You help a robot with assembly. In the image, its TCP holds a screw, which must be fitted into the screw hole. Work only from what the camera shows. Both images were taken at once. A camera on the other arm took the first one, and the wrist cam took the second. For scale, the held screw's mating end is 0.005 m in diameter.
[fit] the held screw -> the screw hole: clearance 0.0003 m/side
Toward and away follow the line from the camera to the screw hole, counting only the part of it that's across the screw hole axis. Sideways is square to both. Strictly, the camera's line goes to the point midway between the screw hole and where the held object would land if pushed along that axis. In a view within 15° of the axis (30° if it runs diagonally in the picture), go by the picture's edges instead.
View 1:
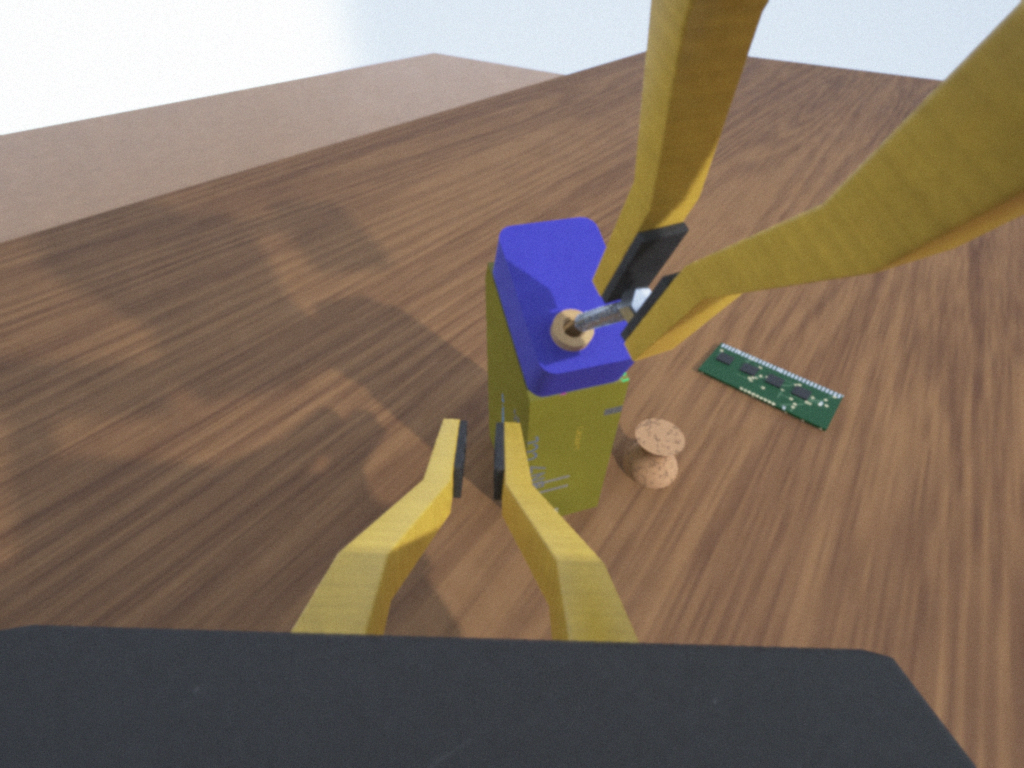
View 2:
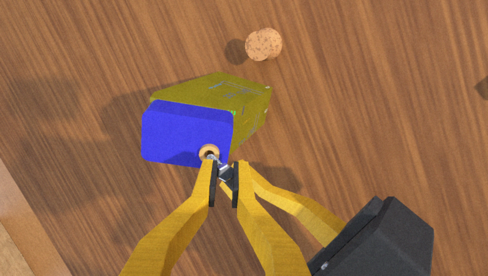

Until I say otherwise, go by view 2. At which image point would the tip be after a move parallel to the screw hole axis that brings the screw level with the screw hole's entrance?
(211, 154)

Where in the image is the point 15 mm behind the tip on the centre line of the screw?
(219, 167)

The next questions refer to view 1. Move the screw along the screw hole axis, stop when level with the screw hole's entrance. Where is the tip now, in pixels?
(577, 330)

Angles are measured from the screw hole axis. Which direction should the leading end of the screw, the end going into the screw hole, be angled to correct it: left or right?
right

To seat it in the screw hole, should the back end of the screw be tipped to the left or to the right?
left

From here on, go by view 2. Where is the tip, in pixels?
(210, 158)

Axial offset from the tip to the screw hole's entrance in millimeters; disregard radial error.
4.2 mm

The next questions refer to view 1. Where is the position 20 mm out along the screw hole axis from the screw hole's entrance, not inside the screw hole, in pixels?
(595, 286)

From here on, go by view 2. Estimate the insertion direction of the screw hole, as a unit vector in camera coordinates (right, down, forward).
[-0.02, -0.46, 0.89]

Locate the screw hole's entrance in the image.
(209, 155)

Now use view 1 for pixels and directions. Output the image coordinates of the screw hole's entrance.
(573, 327)

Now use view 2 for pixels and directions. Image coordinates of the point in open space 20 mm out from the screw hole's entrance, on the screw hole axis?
(205, 174)

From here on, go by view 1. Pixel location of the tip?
(581, 322)

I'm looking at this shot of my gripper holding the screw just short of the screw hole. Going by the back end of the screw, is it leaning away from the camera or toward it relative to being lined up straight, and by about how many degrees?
Toward the camera, 6°

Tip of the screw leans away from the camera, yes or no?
Yes

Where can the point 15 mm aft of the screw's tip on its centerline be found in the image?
(617, 312)

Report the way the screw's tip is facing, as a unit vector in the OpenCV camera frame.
[-0.45, 0.06, 0.89]

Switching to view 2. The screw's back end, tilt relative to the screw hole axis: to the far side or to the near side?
Near side

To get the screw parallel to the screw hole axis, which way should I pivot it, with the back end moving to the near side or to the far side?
Far side

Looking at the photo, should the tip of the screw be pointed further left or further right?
It should be pointed further right.

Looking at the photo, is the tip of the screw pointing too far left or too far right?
It's pointing too far left.
